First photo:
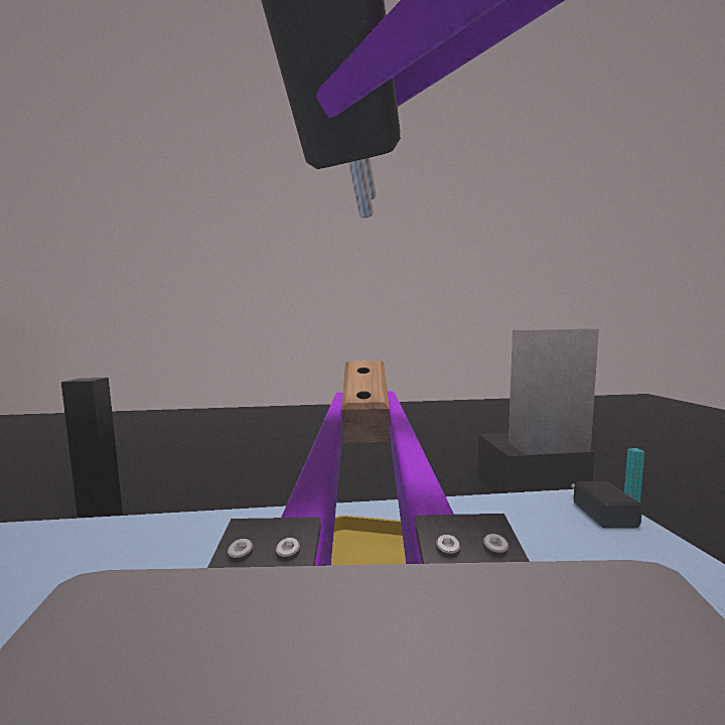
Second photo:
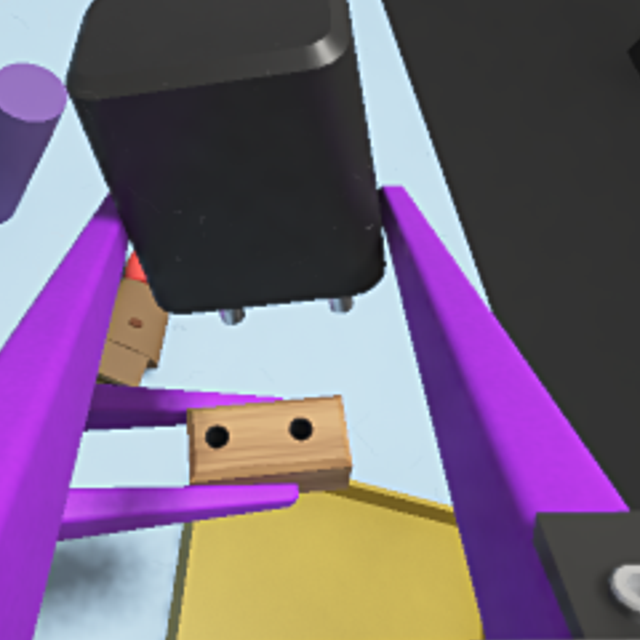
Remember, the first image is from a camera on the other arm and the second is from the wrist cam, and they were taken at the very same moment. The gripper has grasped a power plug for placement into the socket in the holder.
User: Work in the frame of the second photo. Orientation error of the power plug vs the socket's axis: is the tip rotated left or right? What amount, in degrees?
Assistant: 12° right
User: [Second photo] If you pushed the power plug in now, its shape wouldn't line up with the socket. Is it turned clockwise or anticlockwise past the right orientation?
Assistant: It's turned clockwise past it.
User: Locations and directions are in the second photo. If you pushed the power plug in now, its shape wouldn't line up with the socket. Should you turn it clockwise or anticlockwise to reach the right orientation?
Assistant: Turn it anticlockwise.
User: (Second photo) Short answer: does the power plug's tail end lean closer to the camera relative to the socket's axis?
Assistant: No
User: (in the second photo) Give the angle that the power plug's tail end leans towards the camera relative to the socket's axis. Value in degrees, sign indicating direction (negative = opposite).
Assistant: -10
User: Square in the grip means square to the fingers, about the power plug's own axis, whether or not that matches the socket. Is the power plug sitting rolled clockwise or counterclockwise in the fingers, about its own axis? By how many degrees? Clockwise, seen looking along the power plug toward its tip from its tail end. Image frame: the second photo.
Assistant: 1° clockwise
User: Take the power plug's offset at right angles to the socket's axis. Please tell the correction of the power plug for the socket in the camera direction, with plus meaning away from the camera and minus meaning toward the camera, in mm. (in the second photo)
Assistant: +2.2 mm
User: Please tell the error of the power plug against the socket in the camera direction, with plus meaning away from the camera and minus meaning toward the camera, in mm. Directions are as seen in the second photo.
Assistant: -2.2 mm
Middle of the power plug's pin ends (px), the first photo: (368, 206)
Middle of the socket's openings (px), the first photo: (363, 382)
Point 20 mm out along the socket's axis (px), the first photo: (362, 334)
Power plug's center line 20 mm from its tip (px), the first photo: (354, 132)
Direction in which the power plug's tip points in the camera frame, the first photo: [0.21, 0.76, 0.62]
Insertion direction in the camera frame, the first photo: [0.02, 0.88, 0.48]
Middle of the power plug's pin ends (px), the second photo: (287, 311)
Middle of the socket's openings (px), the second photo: (259, 432)
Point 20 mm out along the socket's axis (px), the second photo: (260, 396)
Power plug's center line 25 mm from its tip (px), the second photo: (259, 212)
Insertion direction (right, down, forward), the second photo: [-0.02, 0.63, 0.78]
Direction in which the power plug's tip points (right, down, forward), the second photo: [0.18, 0.74, 0.65]
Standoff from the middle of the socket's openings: 61.9 mm
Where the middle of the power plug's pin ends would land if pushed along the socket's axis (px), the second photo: (278, 443)
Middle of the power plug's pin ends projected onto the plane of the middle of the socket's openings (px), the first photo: (370, 376)
